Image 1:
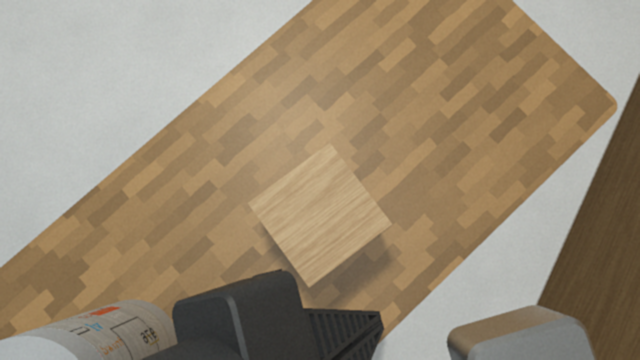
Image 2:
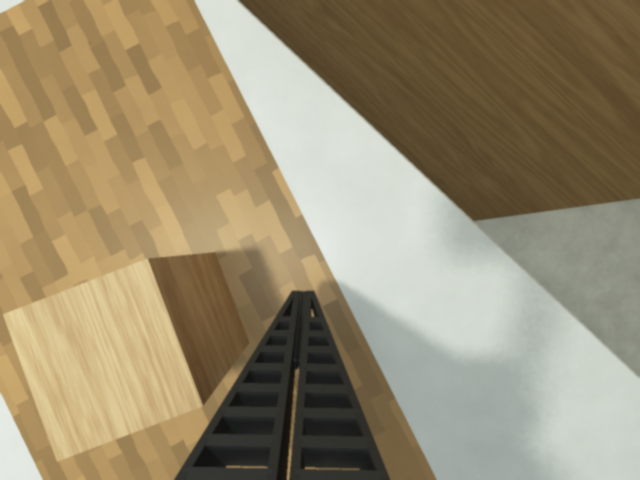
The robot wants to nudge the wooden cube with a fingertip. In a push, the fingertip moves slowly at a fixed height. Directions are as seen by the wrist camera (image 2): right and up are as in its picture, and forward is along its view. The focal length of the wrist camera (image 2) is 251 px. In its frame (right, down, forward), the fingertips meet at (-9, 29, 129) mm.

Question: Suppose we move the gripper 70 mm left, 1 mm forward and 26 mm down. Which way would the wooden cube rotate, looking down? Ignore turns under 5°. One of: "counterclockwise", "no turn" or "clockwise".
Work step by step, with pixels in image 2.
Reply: The push goes from (303, 295) to (167, 346).
In image 2, it goes mostly left.
The center of mass is at (155, 331). Projected to the push's height, it's at (161, 328).
The push's line passes below the center of mass.
Pushing left, below the center of mass, turns it clockwise.
Answer: clockwise

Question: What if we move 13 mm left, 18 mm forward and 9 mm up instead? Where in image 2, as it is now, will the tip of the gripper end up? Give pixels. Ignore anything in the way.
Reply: (283, 273)

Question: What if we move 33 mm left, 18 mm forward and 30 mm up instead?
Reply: (250, 237)

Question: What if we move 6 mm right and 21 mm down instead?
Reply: (315, 336)

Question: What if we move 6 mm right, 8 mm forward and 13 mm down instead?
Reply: (314, 316)

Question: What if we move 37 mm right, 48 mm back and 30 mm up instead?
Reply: (407, 237)

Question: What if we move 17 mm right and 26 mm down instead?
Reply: (336, 346)
